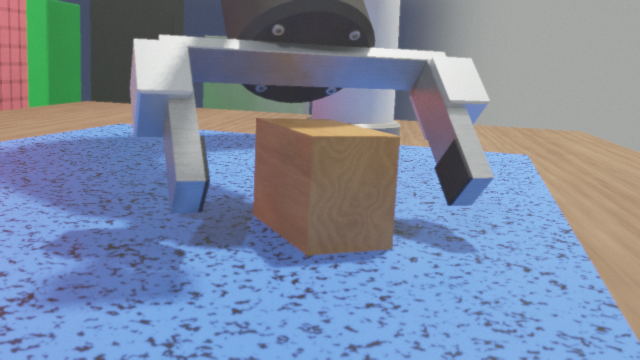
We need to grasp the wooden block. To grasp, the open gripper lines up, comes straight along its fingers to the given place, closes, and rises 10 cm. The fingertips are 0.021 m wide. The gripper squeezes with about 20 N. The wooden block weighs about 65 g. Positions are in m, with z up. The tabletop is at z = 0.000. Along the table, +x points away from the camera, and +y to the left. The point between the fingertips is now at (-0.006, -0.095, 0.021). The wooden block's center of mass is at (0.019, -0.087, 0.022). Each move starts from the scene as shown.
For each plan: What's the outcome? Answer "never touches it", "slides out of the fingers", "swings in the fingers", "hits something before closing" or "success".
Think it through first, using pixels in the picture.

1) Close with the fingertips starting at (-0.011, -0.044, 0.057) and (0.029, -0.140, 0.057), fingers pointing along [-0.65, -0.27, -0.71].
Open fingertips: (207, 94) and (446, 101)
Their height above the table: 0.057 m
Way in: clear.
Between the pads: nothing. They close 0.007 m short of it.
Answer: never touches it

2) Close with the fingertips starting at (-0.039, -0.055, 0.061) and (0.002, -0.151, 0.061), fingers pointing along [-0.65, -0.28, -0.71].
Open fingertips: (227, 89) and (488, 97)
Their height above the table: 0.061 m
Way in: clear.
Between the pads: nothing. They close 0.012 m to the side of it.
Answer: never touches it

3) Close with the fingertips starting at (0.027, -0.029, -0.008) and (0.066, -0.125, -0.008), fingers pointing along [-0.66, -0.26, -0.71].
Open fingertips: (183, 237) and (392, 227)
Their height above the table: -0.008 m
Way in: a finger hits the table at (393, 202).
Answer: hits something before closing
